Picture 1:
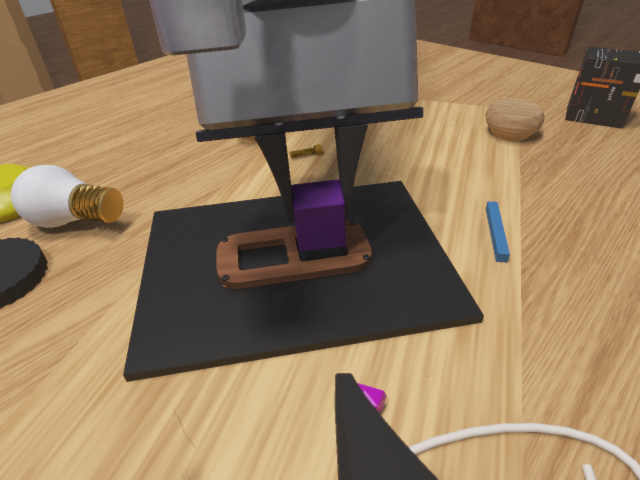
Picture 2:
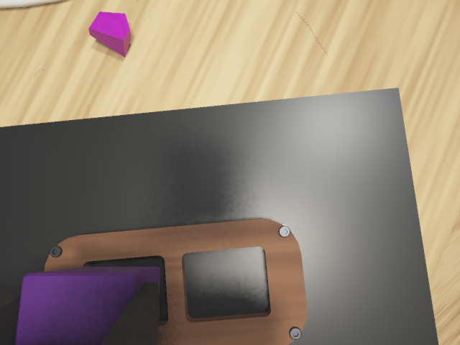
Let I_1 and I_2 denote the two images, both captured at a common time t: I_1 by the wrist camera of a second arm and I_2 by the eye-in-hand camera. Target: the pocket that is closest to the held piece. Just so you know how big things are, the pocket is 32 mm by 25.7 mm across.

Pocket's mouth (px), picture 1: (321, 245)
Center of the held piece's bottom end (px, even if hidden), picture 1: (320, 236)
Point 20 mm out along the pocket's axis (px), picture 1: (320, 221)
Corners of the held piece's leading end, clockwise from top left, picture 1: (297, 227), (340, 222), (345, 246), (300, 251)
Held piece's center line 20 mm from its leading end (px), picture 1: (318, 213)
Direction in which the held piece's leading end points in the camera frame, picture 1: [0.07, 0.71, 0.70]
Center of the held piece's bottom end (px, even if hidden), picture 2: (117, 300)
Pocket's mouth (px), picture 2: (124, 292)
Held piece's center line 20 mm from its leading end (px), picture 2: (97, 310)
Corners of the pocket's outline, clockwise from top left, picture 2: (82, 262), (164, 254), (168, 324), (84, 331)
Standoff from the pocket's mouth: 7.1 mm
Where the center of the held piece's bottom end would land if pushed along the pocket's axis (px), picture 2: (124, 295)
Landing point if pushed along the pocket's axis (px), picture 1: (321, 244)
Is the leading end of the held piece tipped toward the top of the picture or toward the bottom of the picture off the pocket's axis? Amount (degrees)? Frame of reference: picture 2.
5.3° down
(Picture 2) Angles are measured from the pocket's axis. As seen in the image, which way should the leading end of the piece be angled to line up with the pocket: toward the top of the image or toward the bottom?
top
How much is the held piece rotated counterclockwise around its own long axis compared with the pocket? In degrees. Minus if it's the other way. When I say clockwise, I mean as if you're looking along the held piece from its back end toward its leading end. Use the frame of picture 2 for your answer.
-5.0
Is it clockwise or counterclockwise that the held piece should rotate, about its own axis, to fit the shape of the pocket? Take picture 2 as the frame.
Counterclockwise
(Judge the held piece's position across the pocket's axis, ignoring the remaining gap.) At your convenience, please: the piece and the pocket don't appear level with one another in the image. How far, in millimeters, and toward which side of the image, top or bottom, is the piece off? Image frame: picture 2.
Toward the bottom, 1.0 mm
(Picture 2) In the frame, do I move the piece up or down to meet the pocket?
up
